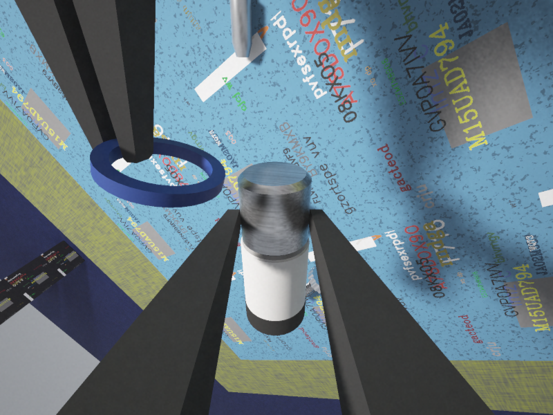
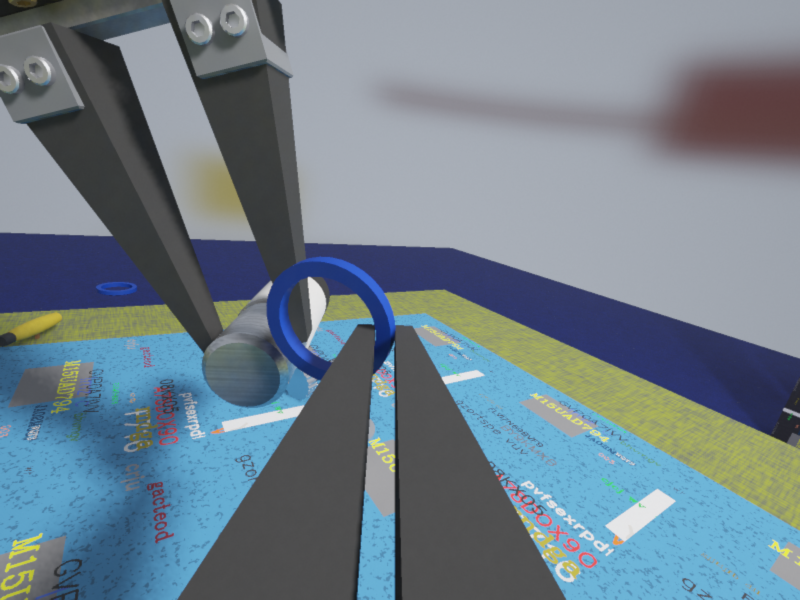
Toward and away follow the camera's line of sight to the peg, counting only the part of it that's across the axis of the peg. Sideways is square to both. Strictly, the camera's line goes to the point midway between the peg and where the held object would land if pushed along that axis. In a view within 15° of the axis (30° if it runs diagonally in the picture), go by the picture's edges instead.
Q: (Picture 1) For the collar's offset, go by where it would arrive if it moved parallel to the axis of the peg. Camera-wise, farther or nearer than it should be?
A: Nearer

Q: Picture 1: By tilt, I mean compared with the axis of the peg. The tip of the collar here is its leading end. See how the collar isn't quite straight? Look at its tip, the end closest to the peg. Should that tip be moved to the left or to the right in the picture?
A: Right

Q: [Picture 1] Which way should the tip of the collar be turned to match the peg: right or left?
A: Right

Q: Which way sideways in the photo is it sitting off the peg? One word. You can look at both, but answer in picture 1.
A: left

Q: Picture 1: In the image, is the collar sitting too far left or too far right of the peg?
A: Left

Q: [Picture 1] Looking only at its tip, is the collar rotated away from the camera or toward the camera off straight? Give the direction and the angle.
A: Away from the camera, 5°
